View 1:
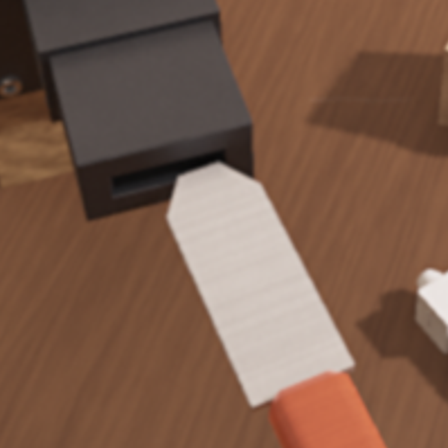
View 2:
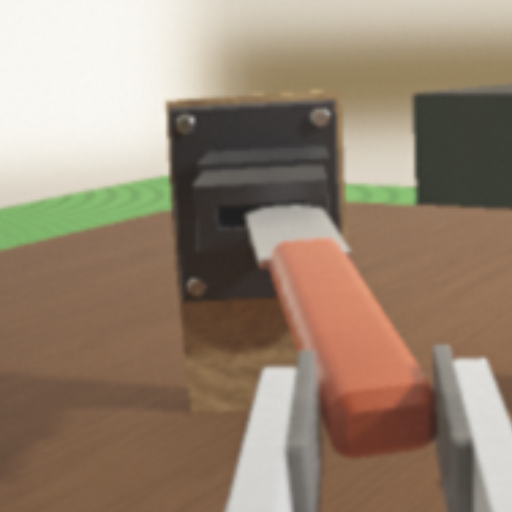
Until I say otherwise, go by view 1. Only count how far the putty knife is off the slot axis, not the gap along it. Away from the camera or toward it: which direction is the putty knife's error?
Toward the camera.
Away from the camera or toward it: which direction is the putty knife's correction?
Away from the camera.
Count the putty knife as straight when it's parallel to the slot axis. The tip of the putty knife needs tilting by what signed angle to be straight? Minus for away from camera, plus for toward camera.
-5°
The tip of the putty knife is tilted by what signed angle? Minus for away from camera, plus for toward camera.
+5°
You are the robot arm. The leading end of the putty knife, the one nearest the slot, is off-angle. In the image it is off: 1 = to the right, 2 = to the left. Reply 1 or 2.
2
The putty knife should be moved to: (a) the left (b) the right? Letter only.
a
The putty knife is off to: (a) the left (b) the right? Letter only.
b
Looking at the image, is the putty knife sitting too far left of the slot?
No
